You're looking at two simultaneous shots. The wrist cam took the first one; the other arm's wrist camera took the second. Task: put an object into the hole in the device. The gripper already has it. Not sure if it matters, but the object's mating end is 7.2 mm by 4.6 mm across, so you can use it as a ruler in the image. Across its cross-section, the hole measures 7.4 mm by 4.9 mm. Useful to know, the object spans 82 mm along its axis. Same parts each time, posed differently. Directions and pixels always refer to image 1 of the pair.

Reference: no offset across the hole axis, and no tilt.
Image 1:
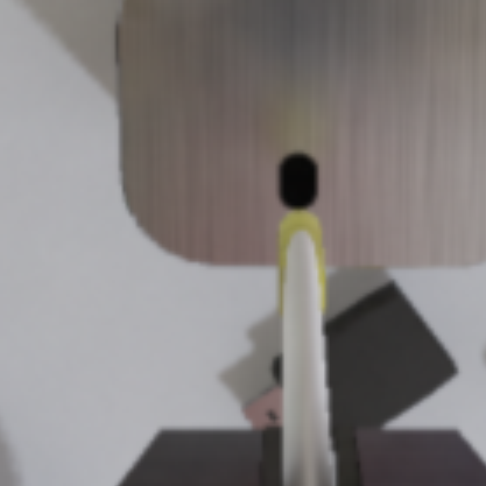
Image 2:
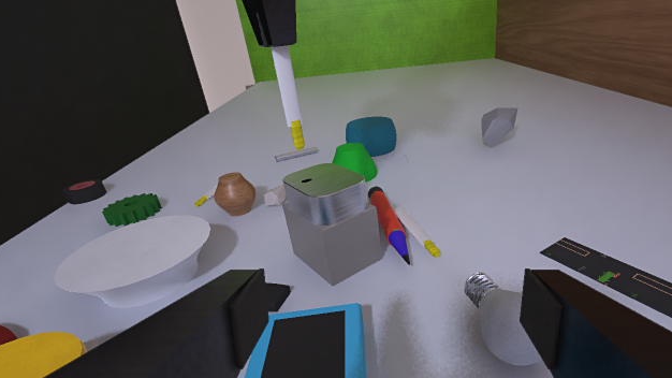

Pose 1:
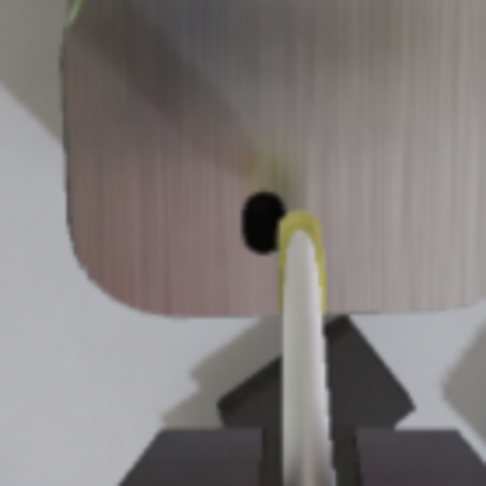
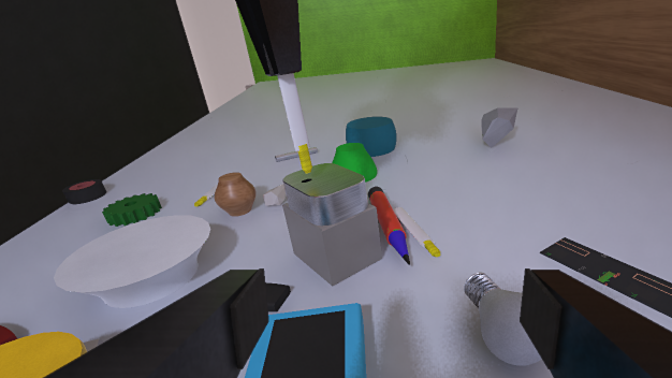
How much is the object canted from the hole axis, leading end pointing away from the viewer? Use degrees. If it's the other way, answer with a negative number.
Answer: 1
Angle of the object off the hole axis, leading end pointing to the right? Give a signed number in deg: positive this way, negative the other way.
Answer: 4

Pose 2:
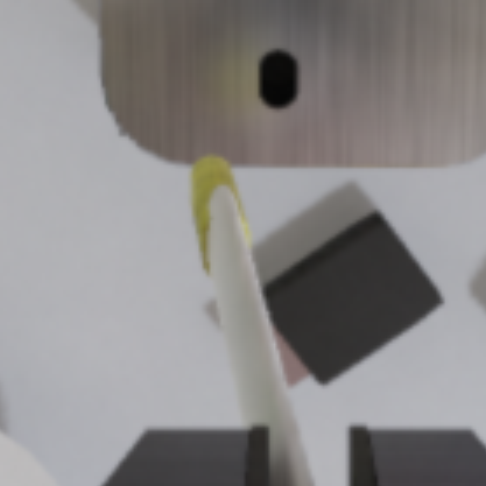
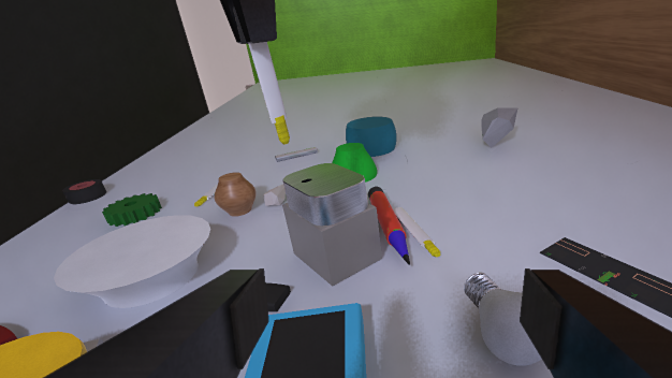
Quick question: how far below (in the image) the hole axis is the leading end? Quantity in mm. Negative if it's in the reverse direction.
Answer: 5.7
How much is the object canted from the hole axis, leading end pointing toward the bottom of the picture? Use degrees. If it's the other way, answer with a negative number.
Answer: -6
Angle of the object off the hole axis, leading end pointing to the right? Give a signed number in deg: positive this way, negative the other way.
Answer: -8

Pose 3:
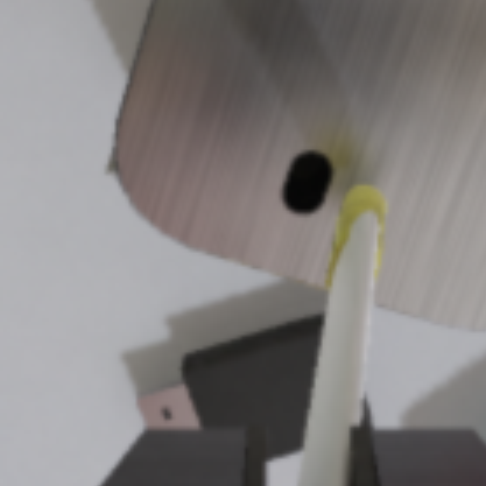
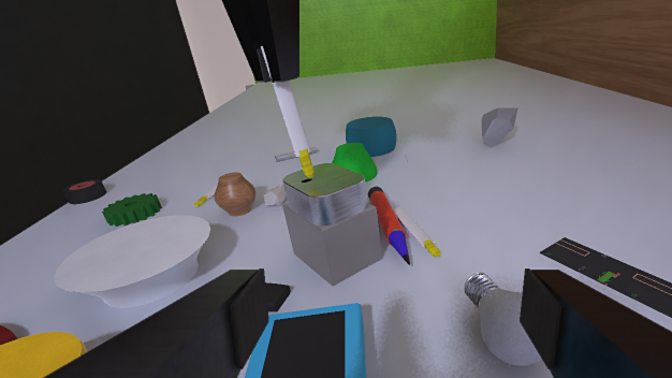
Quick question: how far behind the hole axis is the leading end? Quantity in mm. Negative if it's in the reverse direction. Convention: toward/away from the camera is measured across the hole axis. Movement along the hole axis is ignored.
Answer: 2.2
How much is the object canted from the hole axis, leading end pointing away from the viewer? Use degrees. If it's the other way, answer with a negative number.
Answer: -2
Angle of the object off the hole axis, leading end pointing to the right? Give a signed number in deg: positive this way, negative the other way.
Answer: 6

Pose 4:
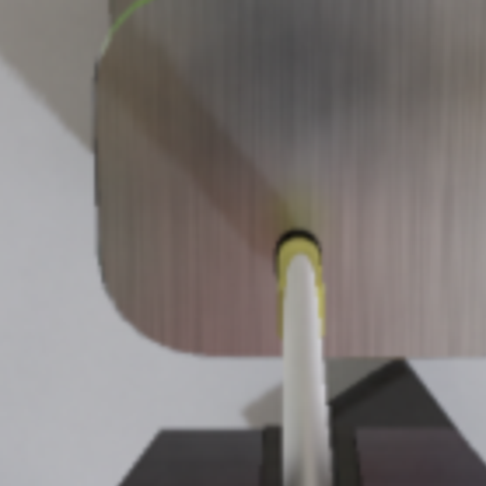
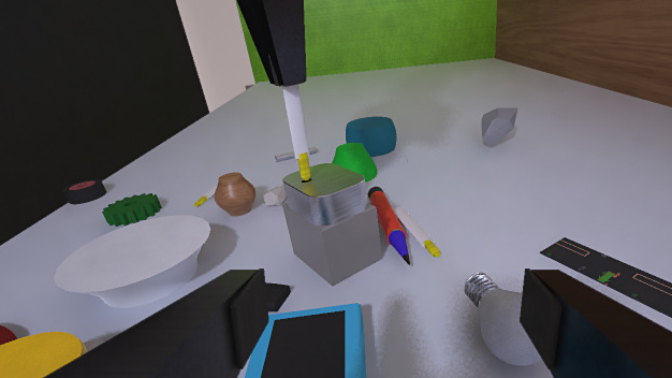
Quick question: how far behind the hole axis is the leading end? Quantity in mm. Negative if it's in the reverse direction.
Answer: -0.1
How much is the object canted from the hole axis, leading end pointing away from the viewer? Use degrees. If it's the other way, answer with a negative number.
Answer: 2
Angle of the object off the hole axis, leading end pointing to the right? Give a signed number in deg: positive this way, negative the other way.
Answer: 0

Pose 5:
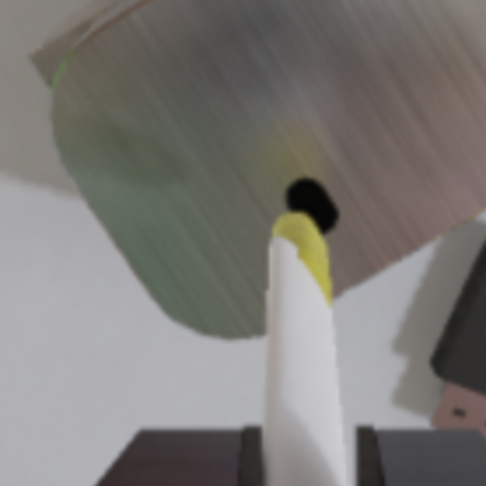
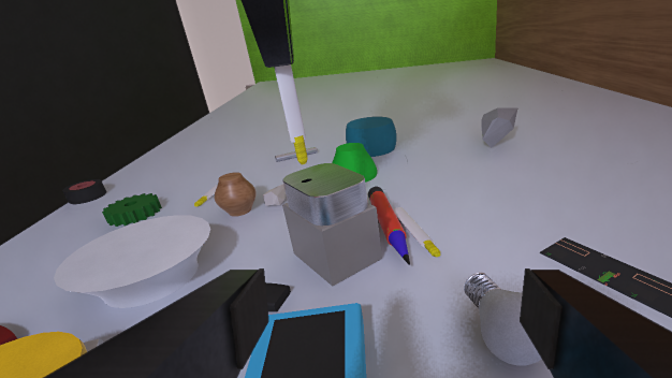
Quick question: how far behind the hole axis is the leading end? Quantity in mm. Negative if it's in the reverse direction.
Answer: -0.3
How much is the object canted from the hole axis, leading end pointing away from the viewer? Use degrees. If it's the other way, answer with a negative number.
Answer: -1
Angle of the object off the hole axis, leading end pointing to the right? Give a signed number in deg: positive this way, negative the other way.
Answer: 2
